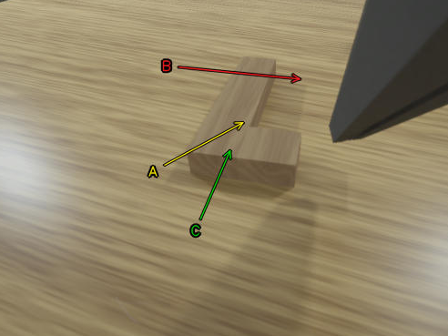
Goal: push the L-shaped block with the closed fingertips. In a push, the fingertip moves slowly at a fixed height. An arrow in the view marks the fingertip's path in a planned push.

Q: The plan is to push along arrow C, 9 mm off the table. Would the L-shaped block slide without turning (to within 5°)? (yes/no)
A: yes

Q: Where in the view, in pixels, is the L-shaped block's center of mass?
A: (246, 114)

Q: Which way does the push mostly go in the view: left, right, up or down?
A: up

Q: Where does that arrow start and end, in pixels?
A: From (200, 219) to (230, 150)
